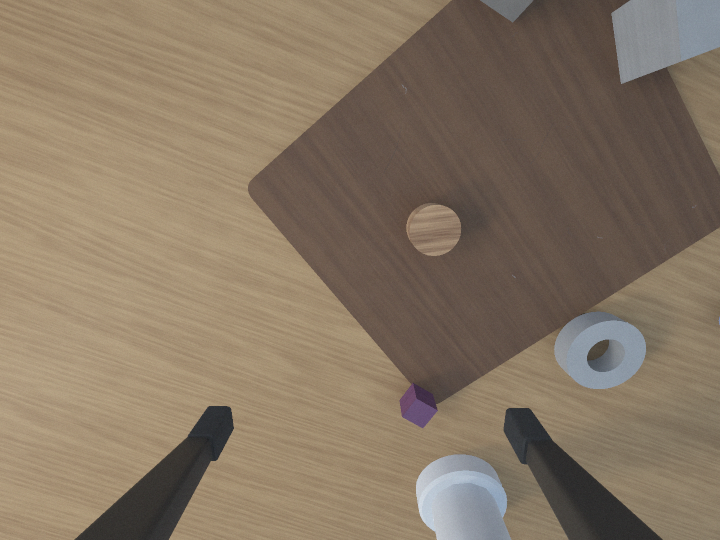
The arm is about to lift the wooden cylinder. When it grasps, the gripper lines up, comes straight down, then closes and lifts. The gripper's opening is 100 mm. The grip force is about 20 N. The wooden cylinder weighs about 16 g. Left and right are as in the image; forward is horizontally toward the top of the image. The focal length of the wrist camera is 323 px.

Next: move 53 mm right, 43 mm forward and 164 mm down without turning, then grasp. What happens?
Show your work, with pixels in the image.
Open fingertips: [370, 233] and [493, 232]
Their height above the table: 8 mm
Way in: clear.
The fingers overlap it by 13 mm from their tips.
Width at the pads: 39 mm
Once gripped, the pads press on it head-on.
Weight: about 16 g
Center of mass: [432, 228], 4 mm horizontally from the middle of where it's gripped
The pads can hold that.
Answer: It's held firmly, and lifts cleanly.

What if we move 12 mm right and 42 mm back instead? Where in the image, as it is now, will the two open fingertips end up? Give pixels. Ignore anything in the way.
[274, 505] and [522, 508]

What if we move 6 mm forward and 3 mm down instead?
[235, 398] and [502, 399]

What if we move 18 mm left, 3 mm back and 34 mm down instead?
[225, 371] and [435, 372]

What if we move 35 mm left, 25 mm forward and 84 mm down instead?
[226, 284] and [392, 283]

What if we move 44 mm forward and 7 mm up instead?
[210, 317] and [529, 317]

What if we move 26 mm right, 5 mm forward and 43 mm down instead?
[318, 348] and [523, 348]

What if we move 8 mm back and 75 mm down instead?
[284, 341] and [450, 341]
